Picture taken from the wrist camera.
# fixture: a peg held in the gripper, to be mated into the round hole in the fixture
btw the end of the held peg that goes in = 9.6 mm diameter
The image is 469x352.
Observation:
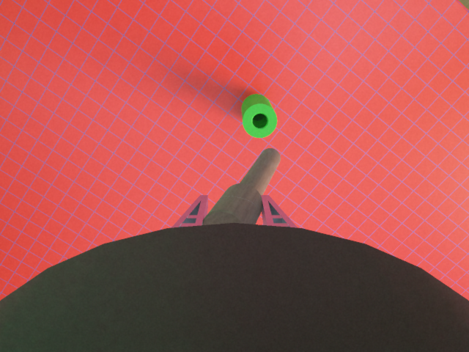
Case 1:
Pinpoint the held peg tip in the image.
(270, 157)
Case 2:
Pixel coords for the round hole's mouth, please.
(259, 121)
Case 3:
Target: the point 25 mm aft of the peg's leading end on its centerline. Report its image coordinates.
(260, 174)
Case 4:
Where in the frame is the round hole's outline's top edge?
(260, 113)
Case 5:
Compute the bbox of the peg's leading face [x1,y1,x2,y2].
[260, 147, 280, 167]
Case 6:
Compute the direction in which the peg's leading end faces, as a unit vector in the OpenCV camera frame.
[0.25, -0.31, 0.92]
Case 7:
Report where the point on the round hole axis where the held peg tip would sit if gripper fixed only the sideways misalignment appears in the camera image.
(270, 157)
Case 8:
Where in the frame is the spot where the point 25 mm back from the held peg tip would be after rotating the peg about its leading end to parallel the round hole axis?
(275, 175)
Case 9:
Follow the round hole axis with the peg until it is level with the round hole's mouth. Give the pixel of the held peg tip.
(259, 121)
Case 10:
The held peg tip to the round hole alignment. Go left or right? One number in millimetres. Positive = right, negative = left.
+0.2
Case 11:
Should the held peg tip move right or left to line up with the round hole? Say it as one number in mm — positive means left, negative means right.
-0.2
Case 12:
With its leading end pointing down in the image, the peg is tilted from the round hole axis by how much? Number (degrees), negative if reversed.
+1
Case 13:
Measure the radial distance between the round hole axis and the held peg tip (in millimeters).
0.2
